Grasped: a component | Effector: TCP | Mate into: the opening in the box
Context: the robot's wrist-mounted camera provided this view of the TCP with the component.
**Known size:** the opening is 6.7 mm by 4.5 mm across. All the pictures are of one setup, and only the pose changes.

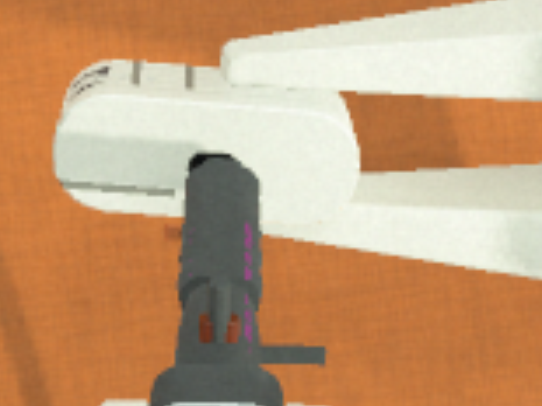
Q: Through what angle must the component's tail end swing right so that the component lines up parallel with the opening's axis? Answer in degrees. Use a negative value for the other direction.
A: 1
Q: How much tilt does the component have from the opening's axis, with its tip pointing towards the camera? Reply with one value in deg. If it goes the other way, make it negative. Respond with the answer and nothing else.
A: 4
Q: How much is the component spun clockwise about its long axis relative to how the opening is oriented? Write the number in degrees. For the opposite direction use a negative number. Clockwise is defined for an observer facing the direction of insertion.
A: -4

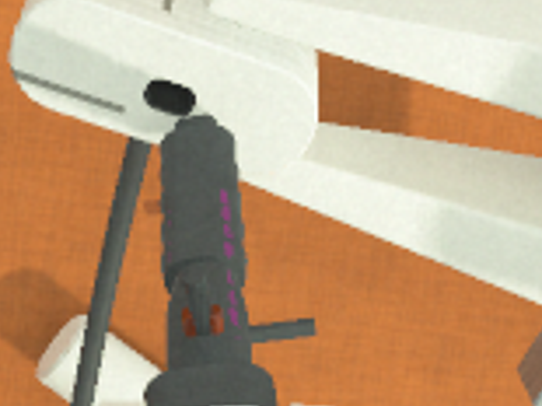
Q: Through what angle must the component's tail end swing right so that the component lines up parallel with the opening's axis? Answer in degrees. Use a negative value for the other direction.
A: -5
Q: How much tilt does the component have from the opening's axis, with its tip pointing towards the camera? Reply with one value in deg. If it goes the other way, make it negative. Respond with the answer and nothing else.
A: 1
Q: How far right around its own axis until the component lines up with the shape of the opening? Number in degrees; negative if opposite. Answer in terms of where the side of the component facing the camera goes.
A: 28

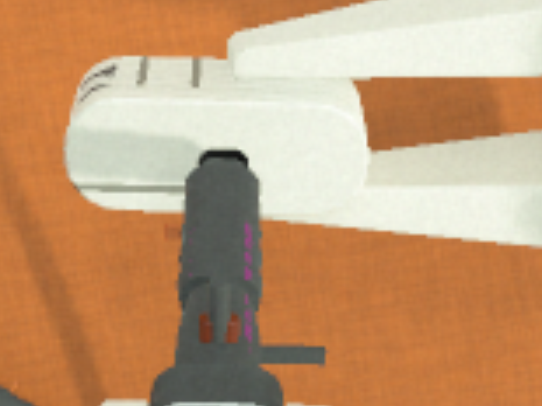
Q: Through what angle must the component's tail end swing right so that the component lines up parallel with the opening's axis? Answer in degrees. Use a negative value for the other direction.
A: 0
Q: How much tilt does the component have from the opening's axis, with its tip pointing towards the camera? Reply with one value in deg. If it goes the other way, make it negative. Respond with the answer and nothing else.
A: 0
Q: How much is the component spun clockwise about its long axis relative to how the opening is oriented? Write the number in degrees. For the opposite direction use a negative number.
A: 0

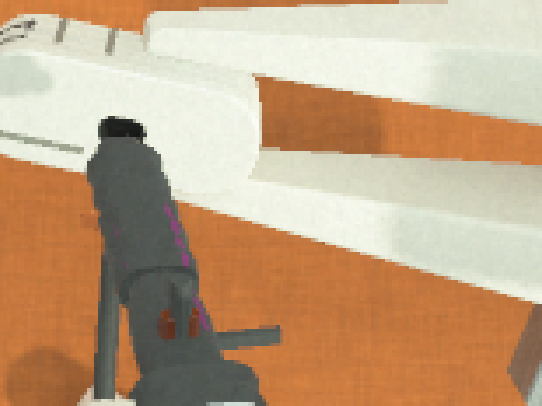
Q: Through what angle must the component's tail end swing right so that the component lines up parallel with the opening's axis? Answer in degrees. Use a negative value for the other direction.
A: -13
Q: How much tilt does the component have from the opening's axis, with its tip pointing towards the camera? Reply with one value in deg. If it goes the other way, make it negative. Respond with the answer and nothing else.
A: 2
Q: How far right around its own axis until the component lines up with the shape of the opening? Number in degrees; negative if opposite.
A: 12

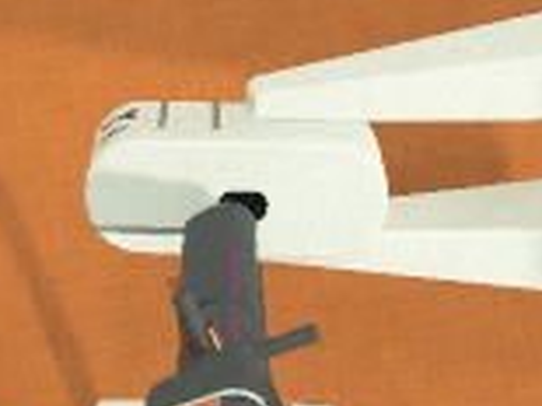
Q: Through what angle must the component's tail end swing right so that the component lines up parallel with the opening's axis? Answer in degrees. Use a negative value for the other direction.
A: 0
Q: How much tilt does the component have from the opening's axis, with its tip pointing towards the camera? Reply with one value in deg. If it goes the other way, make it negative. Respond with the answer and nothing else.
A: -4
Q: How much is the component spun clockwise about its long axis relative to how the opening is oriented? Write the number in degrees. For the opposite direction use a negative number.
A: -23

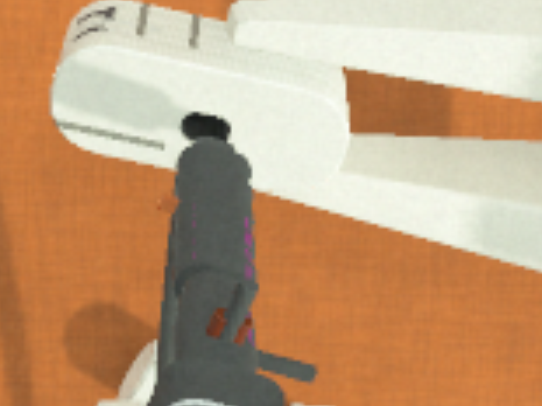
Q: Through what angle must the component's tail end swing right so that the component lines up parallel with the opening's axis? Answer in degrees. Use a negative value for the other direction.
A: -2
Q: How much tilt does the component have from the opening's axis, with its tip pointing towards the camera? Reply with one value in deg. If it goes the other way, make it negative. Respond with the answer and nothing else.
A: -2
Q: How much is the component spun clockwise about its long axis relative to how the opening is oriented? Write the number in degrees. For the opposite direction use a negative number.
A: 7

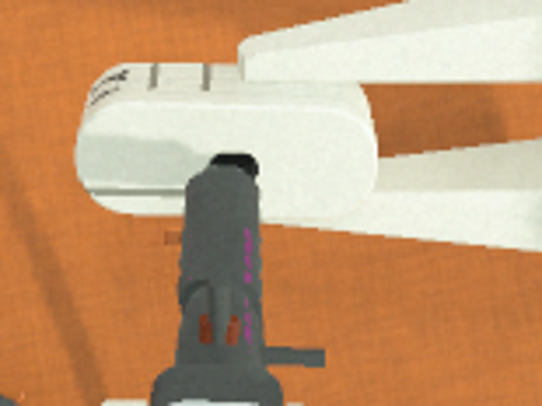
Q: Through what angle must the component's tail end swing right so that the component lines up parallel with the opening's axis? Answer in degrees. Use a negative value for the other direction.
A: 0
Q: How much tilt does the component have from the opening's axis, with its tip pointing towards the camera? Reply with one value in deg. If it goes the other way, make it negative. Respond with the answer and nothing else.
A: 0
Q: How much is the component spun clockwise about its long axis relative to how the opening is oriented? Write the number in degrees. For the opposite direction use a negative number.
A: 0

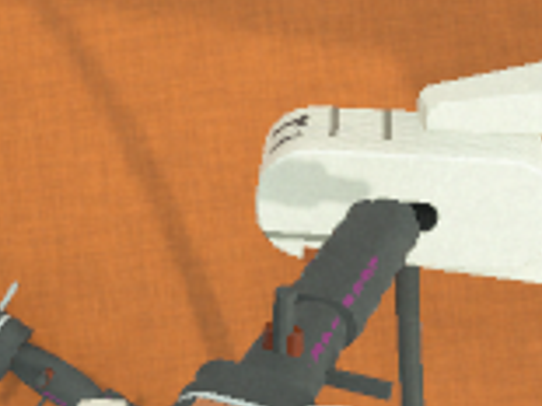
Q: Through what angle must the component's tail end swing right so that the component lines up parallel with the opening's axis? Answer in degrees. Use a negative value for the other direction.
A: 16
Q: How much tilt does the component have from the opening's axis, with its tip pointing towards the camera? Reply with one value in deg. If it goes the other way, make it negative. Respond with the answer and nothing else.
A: -5
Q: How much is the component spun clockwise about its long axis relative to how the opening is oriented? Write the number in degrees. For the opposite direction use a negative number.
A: 1
